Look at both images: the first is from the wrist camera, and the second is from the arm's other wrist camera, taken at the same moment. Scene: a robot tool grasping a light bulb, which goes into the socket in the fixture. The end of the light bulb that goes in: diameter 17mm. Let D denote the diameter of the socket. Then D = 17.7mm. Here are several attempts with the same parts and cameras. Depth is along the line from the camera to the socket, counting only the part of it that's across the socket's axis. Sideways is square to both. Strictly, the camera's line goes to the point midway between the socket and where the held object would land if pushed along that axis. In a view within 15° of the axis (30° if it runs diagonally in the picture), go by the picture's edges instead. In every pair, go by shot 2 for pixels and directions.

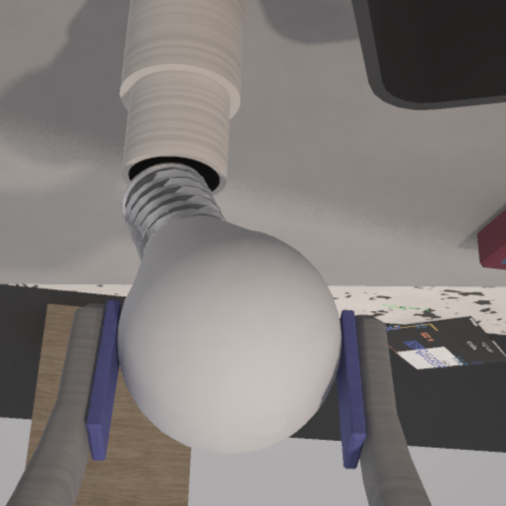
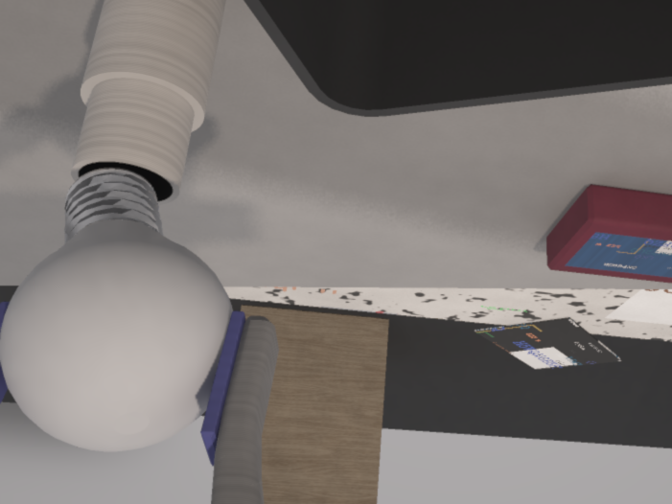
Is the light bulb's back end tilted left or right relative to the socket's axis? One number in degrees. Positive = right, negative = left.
10

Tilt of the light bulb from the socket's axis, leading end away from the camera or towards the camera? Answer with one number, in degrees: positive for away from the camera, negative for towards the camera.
31

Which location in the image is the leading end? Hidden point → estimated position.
(111, 201)

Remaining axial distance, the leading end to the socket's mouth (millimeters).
4.3 mm

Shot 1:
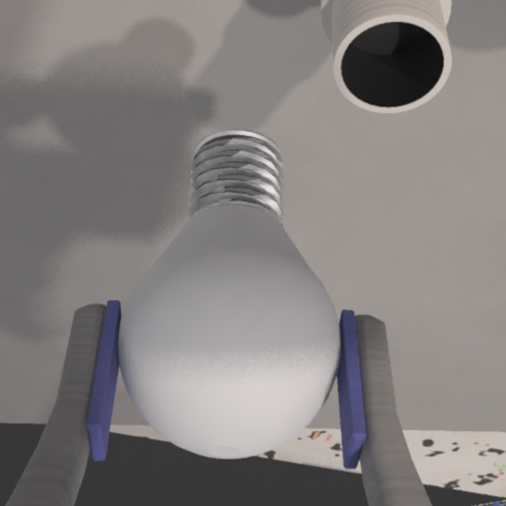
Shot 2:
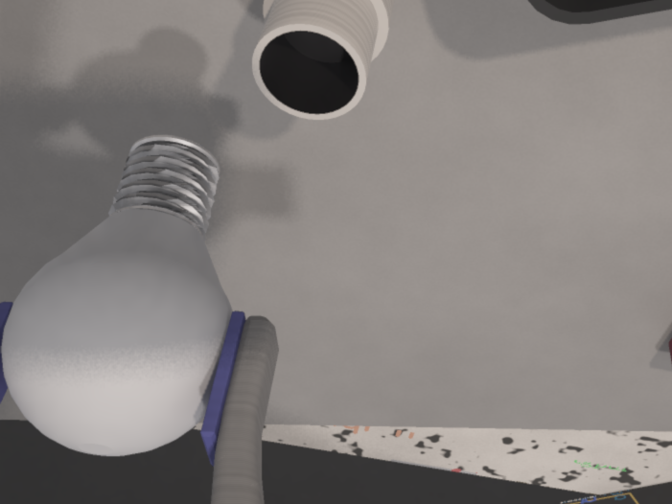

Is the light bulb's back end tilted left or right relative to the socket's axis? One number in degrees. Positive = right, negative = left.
6

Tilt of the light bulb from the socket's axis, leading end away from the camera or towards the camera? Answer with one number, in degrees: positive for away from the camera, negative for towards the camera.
-9

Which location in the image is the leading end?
(175, 161)

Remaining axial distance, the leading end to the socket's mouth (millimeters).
5.2 mm
